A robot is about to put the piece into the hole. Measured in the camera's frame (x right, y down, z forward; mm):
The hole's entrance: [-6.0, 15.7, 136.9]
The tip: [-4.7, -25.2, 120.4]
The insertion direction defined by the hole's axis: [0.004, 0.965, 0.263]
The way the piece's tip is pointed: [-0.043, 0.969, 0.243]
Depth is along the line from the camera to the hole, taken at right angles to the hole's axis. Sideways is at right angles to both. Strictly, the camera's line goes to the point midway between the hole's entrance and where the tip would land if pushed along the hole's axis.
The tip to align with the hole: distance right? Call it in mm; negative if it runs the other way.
-1.3
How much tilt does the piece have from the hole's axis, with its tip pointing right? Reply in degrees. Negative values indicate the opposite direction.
-2.7
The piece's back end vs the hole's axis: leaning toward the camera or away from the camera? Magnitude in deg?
1.1° away
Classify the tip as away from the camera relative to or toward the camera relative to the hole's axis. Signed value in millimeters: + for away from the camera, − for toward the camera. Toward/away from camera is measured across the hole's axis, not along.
-5.2
